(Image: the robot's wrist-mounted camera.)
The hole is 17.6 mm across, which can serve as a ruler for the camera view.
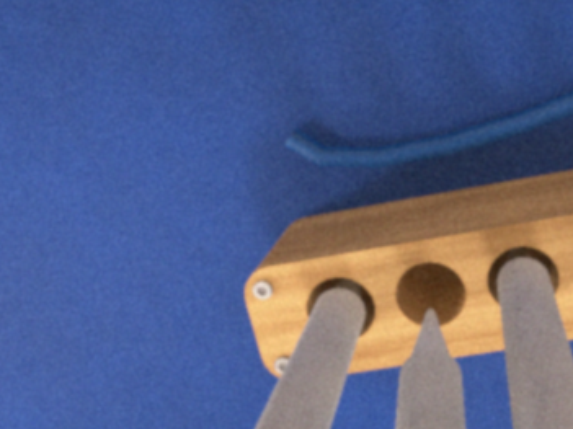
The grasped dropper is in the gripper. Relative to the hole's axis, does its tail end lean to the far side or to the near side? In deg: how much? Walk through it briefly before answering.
If it were straight, the grasped dropper would be seen about 28° from end-on
It's seen about 29° from end-on
Its tail end leans 29 - 28 = 1° to the far side, so its leading end points to the near side
=> far side, 1 degree

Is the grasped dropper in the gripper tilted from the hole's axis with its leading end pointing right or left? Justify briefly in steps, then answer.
Leading end at (430, 312)
30 mm back along its center line: (430, 389)
If it were straight, that would be at (422, 385)
The difference has a component of 8.3 px right
At about 5.06 px/mm, that's 8.3 / 5.06 = 1.6 mm
Its tail end leans asin(1.6 / 30) = 3° that way, so its leading end points left
=> left

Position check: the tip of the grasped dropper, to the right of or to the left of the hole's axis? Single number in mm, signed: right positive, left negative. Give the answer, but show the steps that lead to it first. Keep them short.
Leading end at (430, 312), hole at (430, 295)
Gap along the axis ≈ 3.9 mm
Pushed straight in, it lands at (431, 305)
Its miss has a component of 1.9 px right
Scale that way ≈ 4.04 px/mm
Offset = 1.9 / 4.04 = 0.5 mm
=> 0.5

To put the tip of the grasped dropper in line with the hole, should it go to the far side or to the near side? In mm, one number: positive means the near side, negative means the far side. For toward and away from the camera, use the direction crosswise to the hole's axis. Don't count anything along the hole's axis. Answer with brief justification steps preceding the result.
Leading end at (430, 312), hole at (430, 295)
Gap along the axis ≈ 3.9 mm
Pushed straight in, it lands at (431, 305)
Its miss has a component of 10.0 px to the far side
Scale that way ≈ 3.7 px/mm
Offset = 10.0 / 3.7 = 2.7 mm
=> 2.7
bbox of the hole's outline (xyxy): [395, 262, 466, 327]
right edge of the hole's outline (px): (465, 299)
